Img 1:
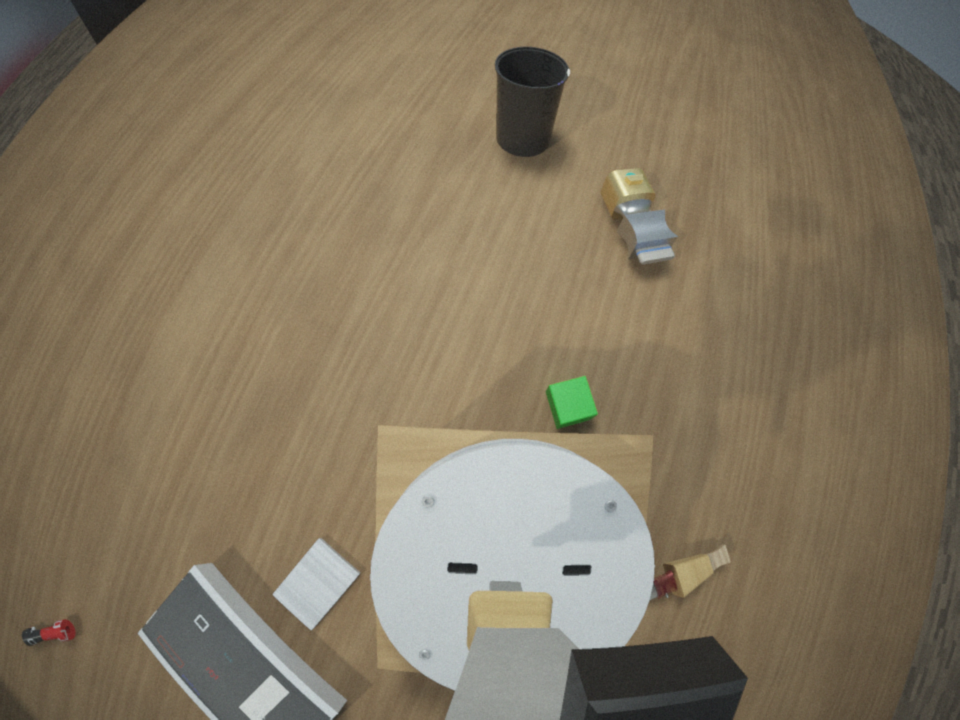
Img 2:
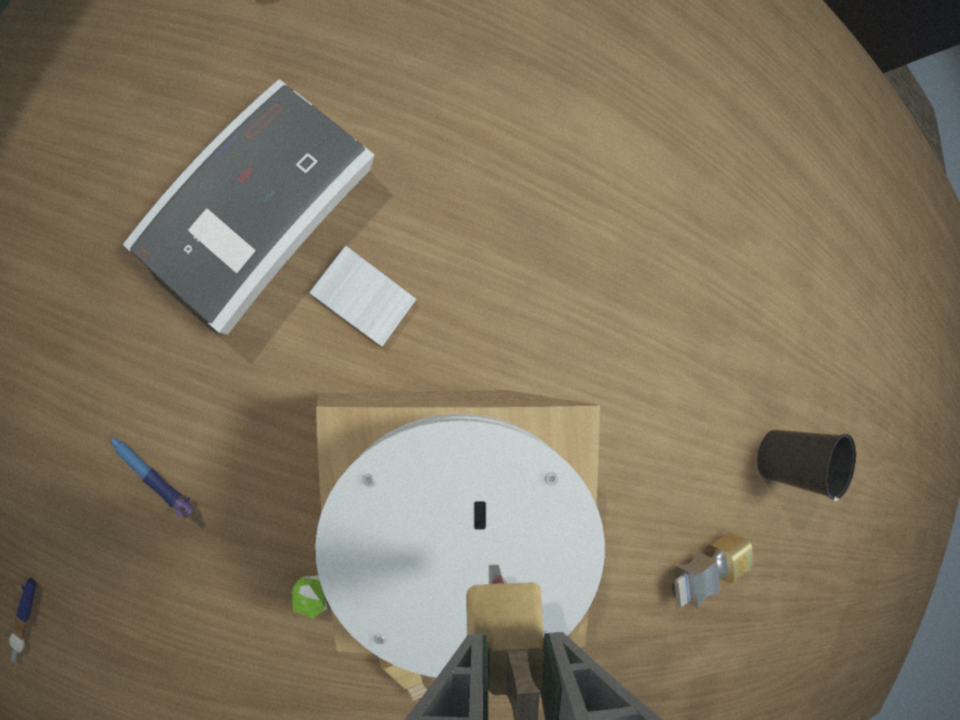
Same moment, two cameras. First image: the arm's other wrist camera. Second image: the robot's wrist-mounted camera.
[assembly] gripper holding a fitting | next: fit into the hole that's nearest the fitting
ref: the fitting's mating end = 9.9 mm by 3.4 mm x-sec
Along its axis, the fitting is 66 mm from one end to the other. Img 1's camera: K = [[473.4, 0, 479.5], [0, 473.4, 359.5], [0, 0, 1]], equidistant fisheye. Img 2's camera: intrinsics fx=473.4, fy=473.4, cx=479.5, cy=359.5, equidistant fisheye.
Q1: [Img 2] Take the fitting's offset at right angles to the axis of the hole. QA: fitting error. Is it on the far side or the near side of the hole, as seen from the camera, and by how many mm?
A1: Far side, 14.2 mm
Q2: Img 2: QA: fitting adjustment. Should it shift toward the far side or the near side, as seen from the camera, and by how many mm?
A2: Near side, 14.2 mm
